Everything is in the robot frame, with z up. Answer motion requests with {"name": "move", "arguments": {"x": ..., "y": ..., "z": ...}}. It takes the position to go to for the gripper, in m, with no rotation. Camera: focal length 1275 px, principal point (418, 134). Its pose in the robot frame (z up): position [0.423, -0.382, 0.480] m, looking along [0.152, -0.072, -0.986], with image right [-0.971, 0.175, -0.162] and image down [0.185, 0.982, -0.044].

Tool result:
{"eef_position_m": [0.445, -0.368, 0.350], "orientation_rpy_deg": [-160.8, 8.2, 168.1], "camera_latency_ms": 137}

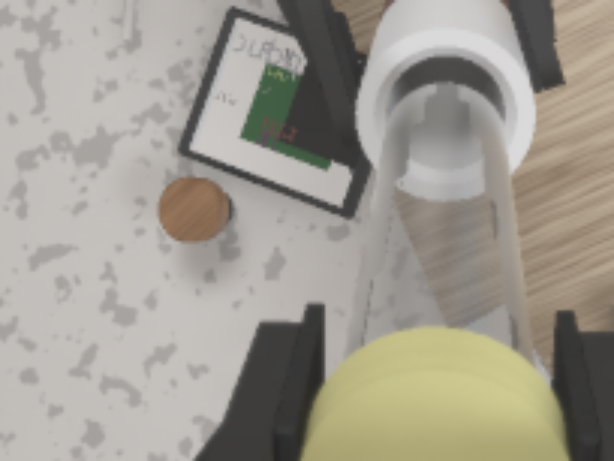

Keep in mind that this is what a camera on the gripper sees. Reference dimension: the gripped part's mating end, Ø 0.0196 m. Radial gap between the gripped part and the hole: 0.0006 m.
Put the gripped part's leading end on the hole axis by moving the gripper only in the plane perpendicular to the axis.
{"name": "move", "arguments": {"x": 0.445, "y": -0.368, "z": 0.350}}
